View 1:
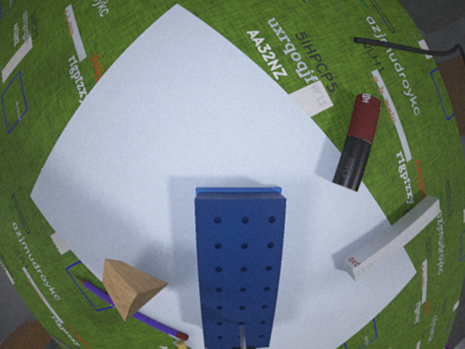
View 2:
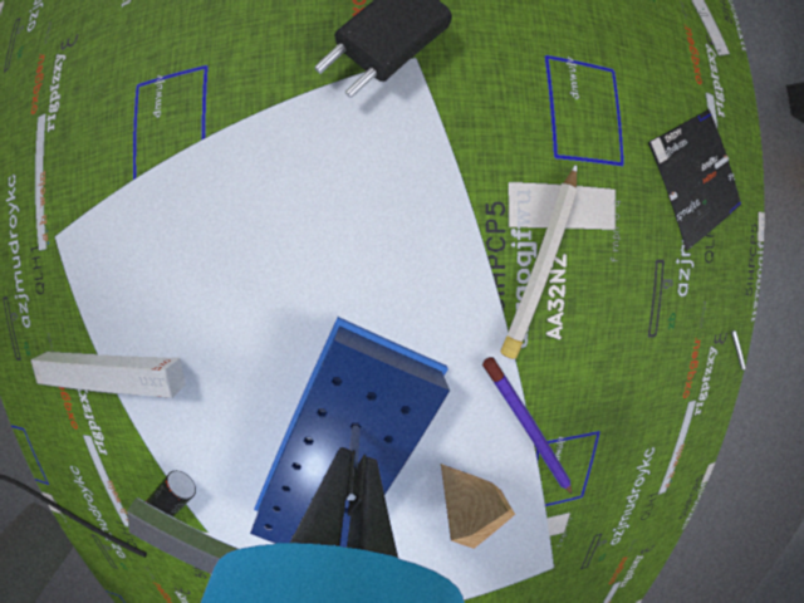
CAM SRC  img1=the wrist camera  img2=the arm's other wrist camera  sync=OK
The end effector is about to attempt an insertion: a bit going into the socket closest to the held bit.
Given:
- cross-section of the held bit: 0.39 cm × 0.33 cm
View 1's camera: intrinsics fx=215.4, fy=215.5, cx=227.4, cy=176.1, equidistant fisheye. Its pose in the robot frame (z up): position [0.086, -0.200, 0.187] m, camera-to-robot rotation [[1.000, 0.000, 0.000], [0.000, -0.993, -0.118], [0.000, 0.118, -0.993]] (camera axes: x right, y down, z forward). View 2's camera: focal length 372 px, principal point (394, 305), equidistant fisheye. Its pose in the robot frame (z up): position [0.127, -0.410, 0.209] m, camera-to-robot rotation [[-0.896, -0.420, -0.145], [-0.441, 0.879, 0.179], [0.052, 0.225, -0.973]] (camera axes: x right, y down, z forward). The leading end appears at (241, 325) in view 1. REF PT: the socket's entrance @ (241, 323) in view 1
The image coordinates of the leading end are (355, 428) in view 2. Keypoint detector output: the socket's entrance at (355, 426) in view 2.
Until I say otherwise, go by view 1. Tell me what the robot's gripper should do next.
It's lined up and straight, so push it straight in.
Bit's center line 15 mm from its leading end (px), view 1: (242, 340)
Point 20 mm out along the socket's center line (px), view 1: (243, 343)
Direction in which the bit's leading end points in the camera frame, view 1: [0.00, -0.11, 0.99]
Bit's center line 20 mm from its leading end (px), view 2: (353, 455)
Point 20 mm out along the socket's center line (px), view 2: (353, 452)
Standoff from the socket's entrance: 2.1 mm
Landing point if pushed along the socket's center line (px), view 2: (355, 426)
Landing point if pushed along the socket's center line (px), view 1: (241, 324)
